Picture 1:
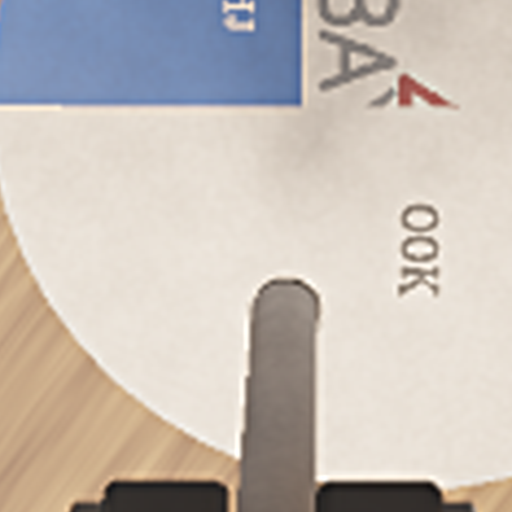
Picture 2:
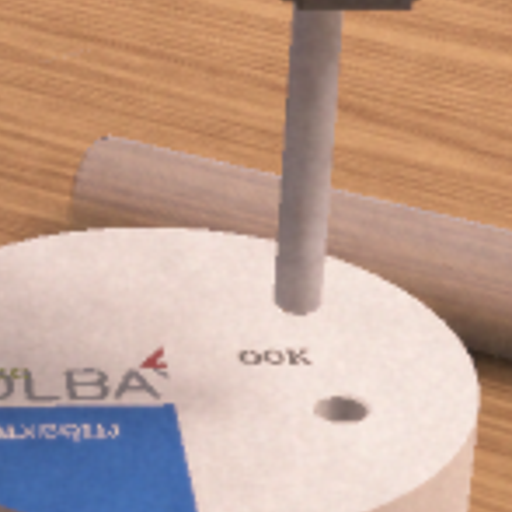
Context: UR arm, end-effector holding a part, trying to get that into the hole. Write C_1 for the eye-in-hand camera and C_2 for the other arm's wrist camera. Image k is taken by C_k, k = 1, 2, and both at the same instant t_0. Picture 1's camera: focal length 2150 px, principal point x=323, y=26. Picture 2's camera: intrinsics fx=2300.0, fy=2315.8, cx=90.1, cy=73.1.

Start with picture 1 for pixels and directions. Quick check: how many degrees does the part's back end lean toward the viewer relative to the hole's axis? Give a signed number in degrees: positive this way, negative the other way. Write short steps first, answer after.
If it were straight, the part would be seen about 24° from end-on
It's seen about 24° from end-on
Its back end leans 24 - 24 = 0°
So: 0

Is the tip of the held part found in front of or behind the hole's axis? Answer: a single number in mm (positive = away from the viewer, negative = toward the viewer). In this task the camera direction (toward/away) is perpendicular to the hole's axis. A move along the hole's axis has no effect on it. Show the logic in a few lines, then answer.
Picture 1: tip at x=284, y=309, hole at x=286, y=310
Picture 2: tip at x=297, y=306, hole at x=340, y=407
Let g be the gap along the axis, d the offset away from picture 1's camera, and s the offset to the right in picture 1
s ≈ -0.2 mm
In picture 1 it looks -0.1 mm out along the axis: 0.4 g + 0.91 d = -0.1
In picture 2 it looks 9.1 mm out along the axis: 0.86 g + 0.09 d + 0.5 s = 9.1
Solving: g = 11.2 mm, d = -5.0 mm
So: -5.0

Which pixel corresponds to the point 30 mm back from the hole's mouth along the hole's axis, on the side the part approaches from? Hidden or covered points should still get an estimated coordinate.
x=278, y=506

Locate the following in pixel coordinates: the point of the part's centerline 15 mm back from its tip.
x=280, y=405

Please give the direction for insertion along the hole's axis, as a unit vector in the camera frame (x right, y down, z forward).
[0.00, -0.28, 0.96]

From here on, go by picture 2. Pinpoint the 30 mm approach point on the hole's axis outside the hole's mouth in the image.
x=363, y=125

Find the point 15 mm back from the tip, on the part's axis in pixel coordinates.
x=307, y=164

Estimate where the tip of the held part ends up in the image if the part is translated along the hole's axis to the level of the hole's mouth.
x=289, y=408

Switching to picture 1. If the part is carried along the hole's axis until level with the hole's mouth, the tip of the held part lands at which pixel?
x=287, y=249

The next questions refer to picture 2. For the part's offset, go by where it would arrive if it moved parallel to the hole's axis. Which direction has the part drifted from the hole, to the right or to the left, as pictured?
It has drifted to the left.
